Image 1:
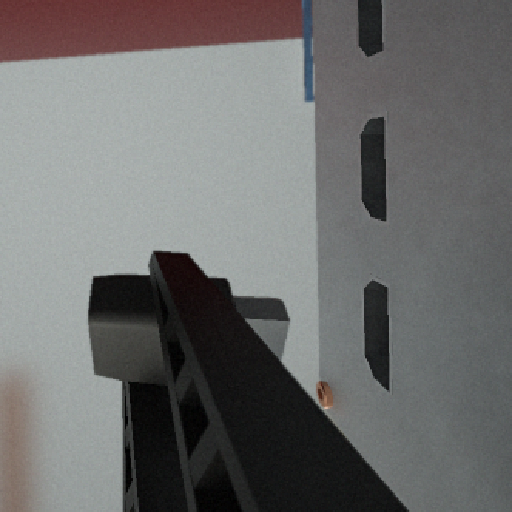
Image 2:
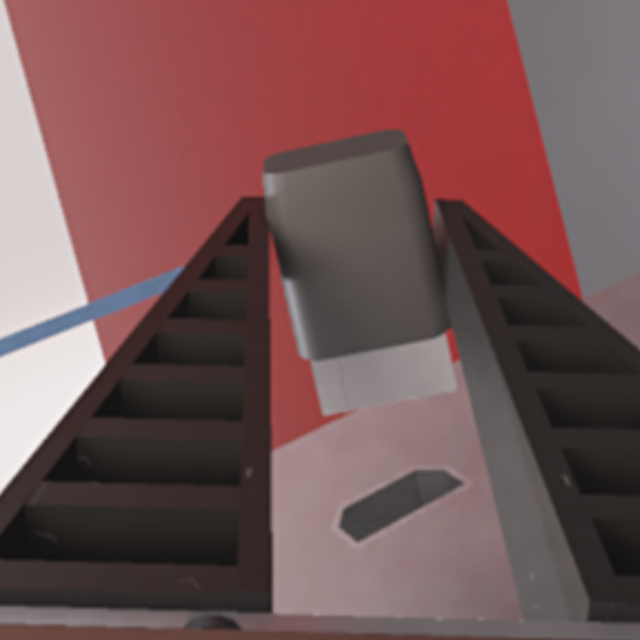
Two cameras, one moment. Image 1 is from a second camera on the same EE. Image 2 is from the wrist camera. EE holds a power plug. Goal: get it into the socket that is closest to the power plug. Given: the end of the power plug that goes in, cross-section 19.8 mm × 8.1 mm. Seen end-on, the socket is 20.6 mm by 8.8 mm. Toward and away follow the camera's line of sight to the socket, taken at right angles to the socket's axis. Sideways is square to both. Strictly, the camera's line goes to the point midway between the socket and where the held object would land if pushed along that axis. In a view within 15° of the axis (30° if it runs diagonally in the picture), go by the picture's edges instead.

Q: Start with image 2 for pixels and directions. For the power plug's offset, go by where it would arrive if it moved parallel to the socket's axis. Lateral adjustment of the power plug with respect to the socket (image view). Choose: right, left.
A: Left
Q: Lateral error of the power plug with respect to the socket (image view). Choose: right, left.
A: Right
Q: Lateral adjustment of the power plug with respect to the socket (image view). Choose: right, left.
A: Left
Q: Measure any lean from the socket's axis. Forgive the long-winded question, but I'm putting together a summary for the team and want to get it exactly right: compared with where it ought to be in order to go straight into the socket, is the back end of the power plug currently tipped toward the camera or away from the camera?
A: Away
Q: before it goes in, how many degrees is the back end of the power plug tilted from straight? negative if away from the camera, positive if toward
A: -2°
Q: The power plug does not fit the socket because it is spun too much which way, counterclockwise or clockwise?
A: clockwise
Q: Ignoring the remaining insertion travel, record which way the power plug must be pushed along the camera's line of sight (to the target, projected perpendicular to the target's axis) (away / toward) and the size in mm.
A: Away, 4.4 mm
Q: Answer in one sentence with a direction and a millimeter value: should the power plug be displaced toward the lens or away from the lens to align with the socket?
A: It should be displaced 4.4 mm away from the lens.
